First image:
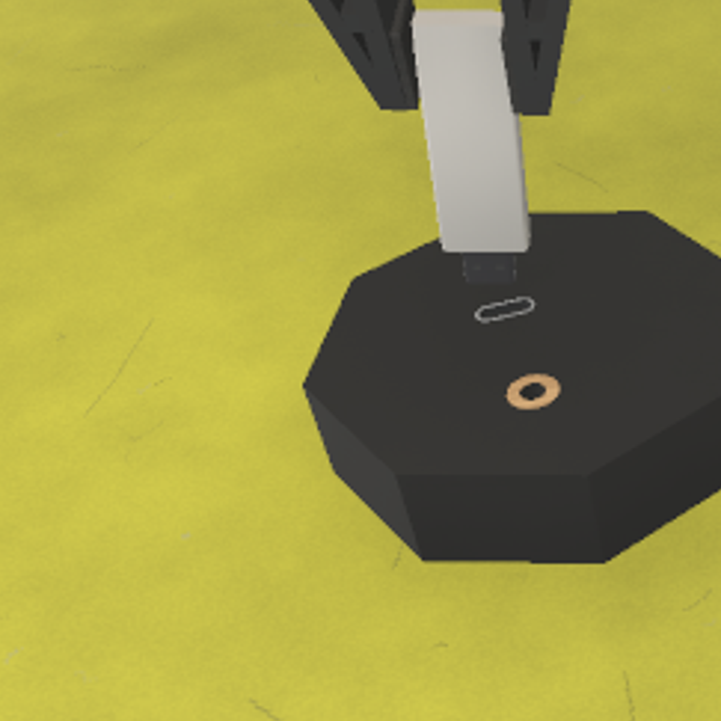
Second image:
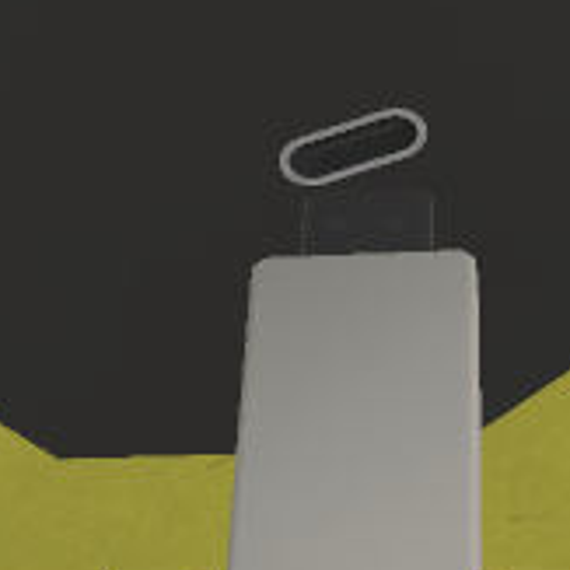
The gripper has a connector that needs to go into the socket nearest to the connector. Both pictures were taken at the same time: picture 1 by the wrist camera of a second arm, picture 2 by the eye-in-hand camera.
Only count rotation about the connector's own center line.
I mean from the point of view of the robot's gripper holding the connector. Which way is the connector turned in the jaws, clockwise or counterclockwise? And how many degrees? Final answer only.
Counterclockwise, 3.5 degrees
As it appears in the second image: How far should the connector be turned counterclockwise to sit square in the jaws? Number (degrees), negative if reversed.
-3.5
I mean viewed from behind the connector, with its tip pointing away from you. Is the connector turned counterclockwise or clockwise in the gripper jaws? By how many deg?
Counterclockwise, 3.5 degrees
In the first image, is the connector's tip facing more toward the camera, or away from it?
Away
